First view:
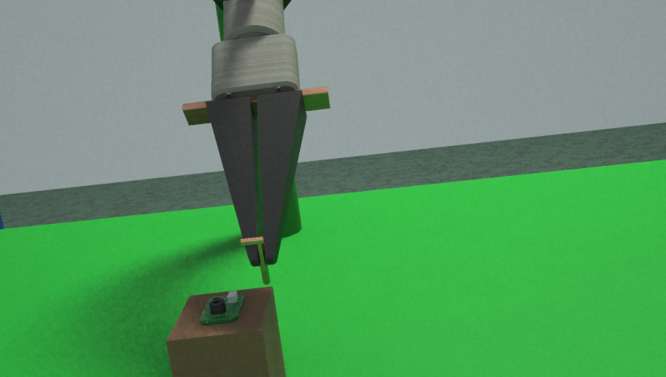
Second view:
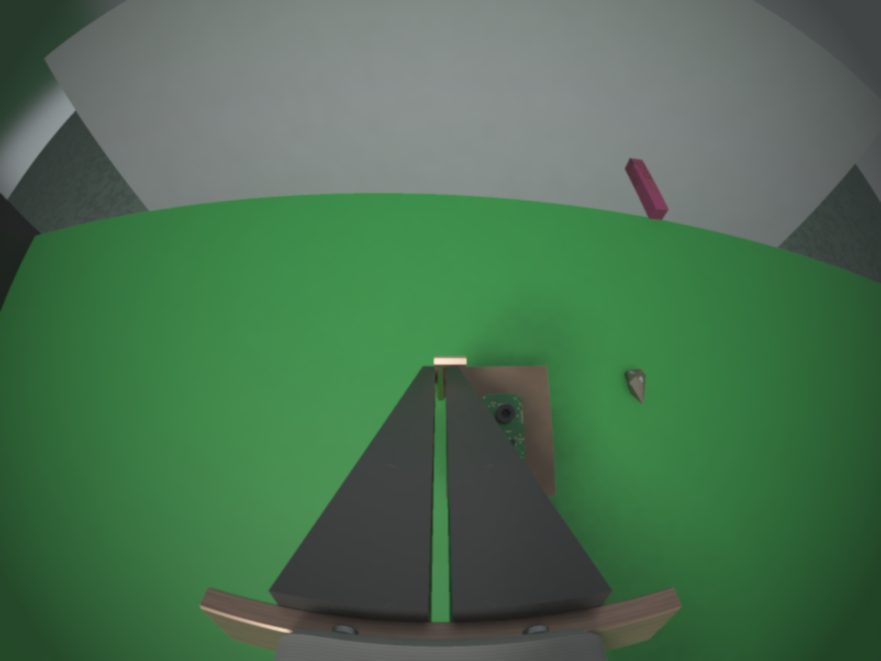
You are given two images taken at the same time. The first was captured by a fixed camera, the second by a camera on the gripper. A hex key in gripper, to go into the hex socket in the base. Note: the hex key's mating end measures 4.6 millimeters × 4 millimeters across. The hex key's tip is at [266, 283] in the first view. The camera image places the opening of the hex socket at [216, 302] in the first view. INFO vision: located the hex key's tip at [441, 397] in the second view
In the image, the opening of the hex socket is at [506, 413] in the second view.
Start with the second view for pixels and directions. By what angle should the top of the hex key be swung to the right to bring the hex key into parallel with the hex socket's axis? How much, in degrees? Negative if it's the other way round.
1

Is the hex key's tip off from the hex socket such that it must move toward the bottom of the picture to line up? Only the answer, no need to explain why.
yes

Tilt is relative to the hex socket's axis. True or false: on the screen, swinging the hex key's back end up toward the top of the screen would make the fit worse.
True

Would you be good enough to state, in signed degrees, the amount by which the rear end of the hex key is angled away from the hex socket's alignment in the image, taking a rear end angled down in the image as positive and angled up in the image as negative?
-15°
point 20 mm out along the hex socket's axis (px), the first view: [211, 272]
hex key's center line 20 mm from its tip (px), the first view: [262, 256]
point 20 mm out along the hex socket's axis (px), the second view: [513, 404]
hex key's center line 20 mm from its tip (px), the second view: [440, 375]
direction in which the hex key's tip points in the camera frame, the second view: [0.01, 0.63, 0.77]
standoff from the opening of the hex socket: 10.8 mm
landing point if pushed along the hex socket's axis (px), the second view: [440, 402]
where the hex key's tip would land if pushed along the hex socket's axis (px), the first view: [269, 299]

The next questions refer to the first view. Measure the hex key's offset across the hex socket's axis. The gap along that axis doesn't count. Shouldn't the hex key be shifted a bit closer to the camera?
No

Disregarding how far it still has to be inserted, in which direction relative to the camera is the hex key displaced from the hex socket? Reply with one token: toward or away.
toward

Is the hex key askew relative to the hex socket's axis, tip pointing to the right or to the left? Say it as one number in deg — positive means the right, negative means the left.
2

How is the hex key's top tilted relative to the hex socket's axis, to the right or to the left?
left
